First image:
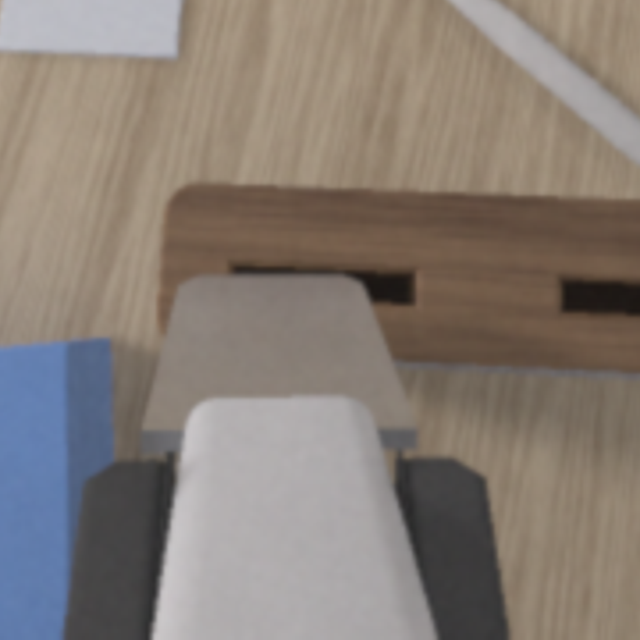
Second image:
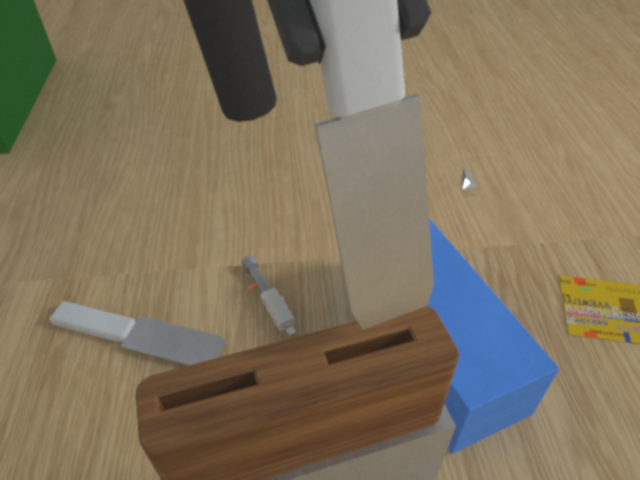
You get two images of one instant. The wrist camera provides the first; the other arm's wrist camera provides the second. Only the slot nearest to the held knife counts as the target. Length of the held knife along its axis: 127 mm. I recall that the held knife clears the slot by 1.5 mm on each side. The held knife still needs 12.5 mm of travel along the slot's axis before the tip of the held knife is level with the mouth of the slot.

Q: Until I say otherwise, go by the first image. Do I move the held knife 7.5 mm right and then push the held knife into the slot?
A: Not yet. Tilt the held knife's back end 5° left and 13° up in the image, pivoting on its leading end. Turn it 2° clockwise, as seen from its back end. Then make that move, and slide it straight in.
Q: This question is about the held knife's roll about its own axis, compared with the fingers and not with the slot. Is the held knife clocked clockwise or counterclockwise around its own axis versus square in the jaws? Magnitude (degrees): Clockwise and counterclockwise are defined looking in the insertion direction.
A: 0°
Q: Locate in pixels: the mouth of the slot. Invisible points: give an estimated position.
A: (322, 285)
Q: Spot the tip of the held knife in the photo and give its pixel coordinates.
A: (269, 278)
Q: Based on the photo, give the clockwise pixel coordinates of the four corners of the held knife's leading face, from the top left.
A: (197, 276), (342, 275), (342, 281), (197, 282)
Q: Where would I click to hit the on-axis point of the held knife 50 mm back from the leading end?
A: (276, 383)
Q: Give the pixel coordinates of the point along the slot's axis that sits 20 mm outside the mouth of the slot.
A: (317, 283)
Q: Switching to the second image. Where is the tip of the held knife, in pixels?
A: (395, 316)
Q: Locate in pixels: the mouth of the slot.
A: (369, 344)
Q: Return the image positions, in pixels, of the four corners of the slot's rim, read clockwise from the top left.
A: (323, 350), (408, 327), (414, 339), (328, 363)
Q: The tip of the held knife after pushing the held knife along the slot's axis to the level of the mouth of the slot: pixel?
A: (391, 339)
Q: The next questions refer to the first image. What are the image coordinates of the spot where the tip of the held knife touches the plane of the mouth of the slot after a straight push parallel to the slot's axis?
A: (276, 280)
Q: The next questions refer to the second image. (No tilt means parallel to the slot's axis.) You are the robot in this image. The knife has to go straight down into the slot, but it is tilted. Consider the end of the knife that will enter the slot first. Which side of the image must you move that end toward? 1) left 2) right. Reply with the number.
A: 1
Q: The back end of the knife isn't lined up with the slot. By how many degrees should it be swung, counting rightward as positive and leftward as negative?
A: +11°
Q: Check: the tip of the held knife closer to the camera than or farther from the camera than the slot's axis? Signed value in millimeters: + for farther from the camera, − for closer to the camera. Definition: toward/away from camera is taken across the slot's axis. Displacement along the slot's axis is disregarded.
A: 3.1
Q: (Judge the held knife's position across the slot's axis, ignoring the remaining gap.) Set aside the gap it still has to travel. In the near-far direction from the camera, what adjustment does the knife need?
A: Move it nearer the camera.
